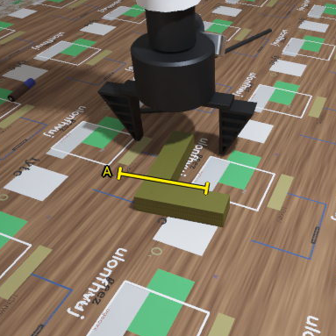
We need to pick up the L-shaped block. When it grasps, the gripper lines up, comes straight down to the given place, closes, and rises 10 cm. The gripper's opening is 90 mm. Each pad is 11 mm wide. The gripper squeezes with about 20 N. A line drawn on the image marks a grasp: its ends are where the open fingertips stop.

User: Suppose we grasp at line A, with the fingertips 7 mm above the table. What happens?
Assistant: It's held firmly, and lifts cleanly.
